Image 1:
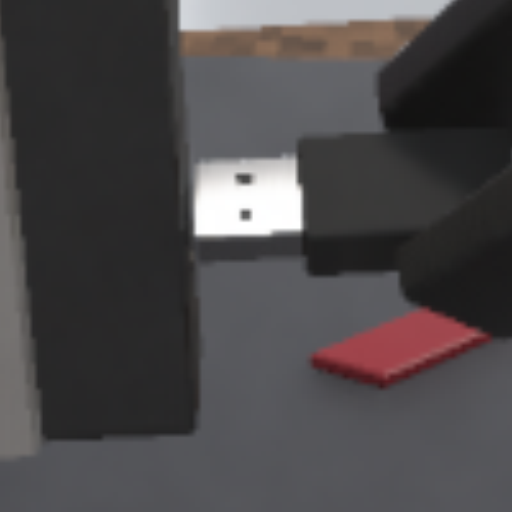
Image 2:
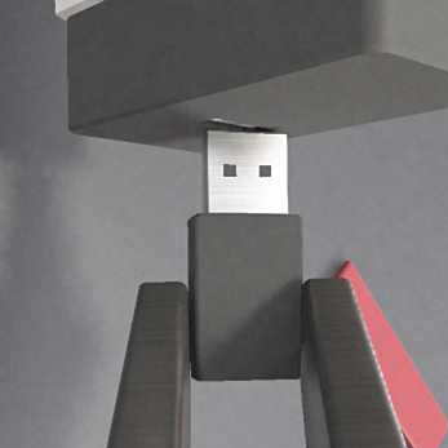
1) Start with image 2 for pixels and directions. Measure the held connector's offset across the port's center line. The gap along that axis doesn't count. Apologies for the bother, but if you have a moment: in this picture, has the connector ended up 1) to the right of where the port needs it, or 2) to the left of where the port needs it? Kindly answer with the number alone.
1

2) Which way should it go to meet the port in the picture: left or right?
Left

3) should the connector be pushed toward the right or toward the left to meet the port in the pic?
toward the left
